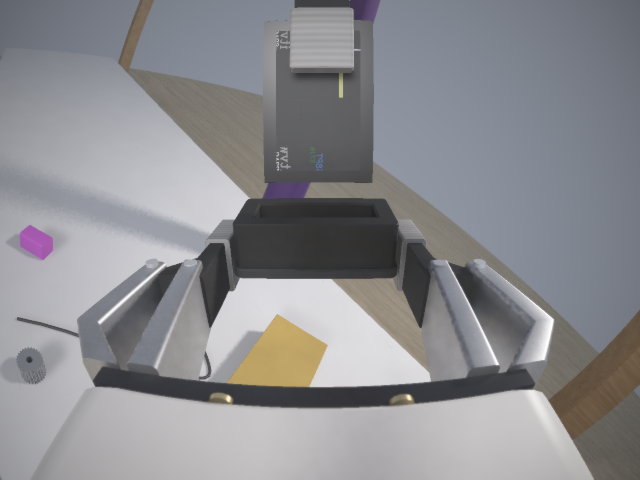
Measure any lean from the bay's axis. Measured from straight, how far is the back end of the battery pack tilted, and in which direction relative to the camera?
9°, away from the camera
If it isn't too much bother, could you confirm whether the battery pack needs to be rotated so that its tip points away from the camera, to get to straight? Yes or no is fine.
Yes
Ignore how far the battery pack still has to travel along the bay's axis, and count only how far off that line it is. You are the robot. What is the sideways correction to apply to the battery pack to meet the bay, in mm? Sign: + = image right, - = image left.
-1 mm
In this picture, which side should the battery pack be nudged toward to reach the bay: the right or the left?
It should be nudged toward the left.
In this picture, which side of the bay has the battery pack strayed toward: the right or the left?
It has strayed toward the right.
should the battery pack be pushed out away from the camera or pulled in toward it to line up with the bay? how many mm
pulled in toward the camera, 5 mm
